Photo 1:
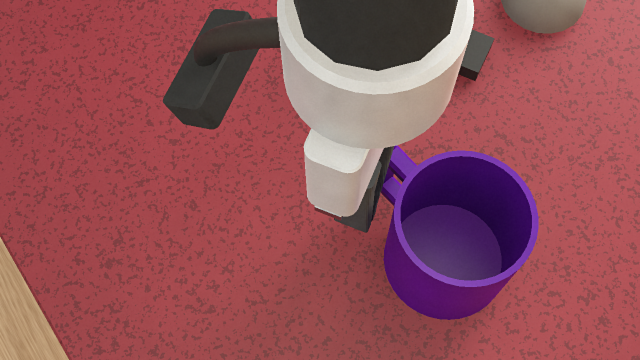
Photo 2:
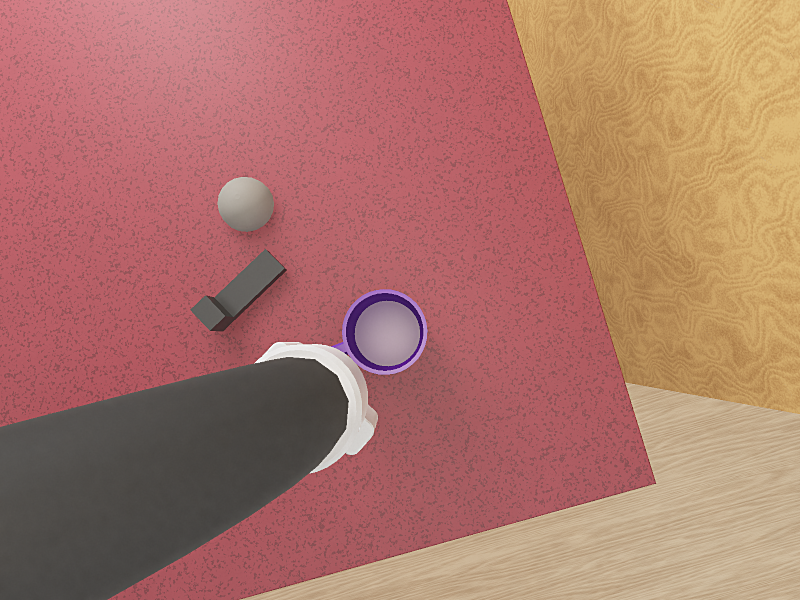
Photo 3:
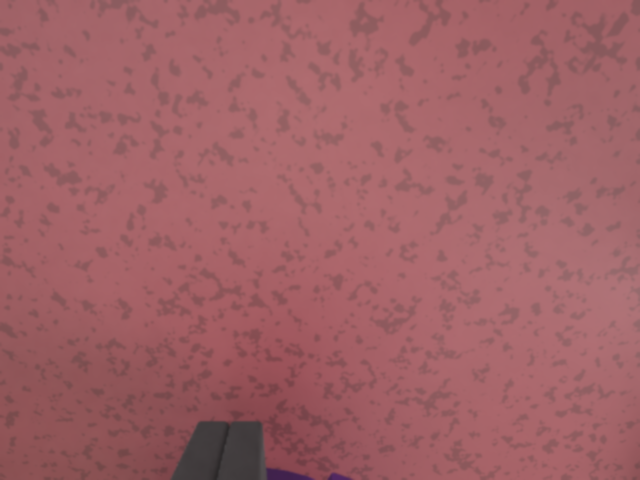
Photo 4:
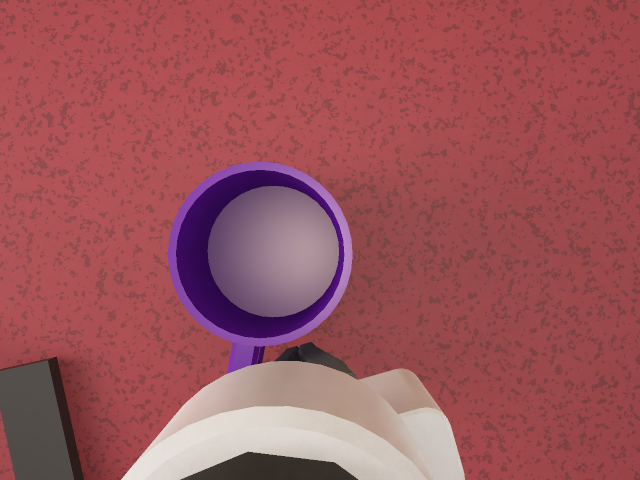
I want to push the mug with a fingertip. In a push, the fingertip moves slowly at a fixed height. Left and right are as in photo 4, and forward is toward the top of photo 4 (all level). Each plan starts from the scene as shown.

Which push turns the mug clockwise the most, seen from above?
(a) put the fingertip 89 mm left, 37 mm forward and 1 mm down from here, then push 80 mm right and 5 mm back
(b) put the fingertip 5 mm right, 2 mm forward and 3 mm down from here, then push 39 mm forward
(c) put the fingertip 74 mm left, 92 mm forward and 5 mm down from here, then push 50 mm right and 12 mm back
(c)

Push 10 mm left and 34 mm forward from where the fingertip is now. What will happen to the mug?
It slides along with almost no turn.

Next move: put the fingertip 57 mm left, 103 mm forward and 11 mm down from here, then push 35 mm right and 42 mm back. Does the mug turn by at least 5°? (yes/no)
no

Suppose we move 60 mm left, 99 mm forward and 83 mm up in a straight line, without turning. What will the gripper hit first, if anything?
The mug

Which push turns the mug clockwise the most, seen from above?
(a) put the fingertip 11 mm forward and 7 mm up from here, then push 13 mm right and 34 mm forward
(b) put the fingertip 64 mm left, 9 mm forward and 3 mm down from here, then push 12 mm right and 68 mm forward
(b)
